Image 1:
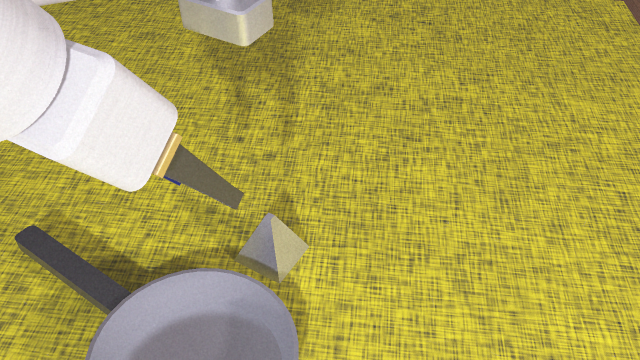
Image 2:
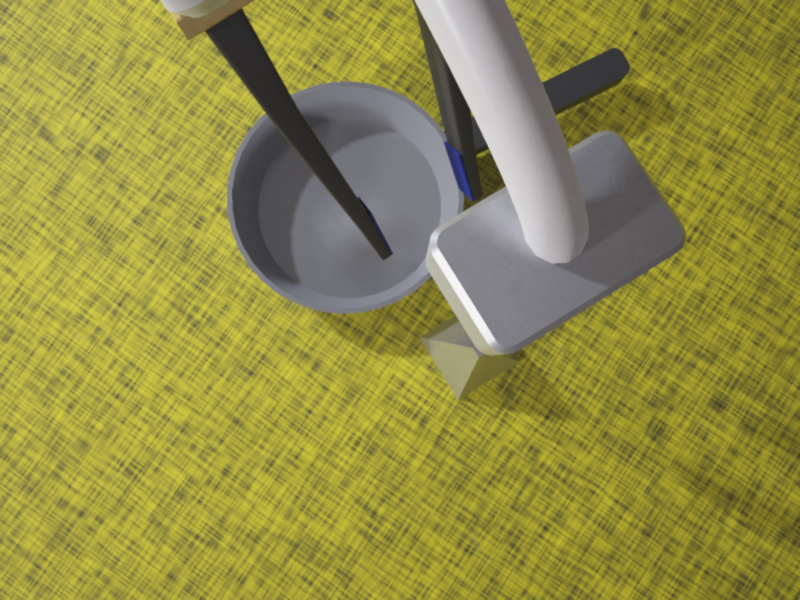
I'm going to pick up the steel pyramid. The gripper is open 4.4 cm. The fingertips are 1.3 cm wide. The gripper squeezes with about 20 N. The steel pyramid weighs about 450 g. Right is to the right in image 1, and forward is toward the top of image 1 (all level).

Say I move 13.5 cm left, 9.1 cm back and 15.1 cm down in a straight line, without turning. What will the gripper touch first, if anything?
The pan
